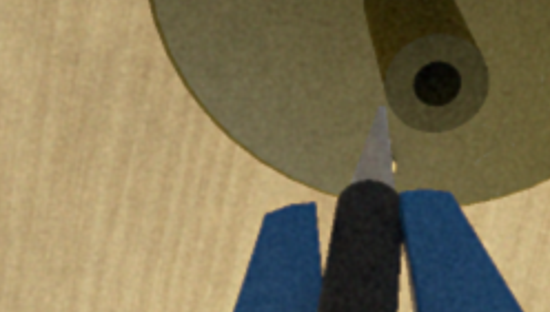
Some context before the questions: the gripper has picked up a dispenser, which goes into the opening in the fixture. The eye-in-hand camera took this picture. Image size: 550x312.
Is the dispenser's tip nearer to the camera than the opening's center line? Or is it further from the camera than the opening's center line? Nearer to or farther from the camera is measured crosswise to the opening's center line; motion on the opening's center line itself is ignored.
Nearer
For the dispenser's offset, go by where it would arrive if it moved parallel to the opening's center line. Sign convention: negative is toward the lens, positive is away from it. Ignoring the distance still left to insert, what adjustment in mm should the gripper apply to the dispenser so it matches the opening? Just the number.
2.8
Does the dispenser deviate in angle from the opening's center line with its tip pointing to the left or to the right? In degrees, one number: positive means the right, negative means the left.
9
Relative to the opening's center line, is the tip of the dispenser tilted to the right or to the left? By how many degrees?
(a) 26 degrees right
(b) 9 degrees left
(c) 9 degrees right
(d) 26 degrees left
c
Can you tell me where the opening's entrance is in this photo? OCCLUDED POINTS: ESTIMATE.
(437, 84)
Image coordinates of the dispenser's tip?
(381, 109)
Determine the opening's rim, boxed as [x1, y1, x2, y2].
[413, 61, 461, 106]
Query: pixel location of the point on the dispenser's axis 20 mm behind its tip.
(371, 197)
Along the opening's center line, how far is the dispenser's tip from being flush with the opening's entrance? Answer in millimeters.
8.1 mm
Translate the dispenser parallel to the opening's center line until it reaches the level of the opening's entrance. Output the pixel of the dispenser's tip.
(375, 82)
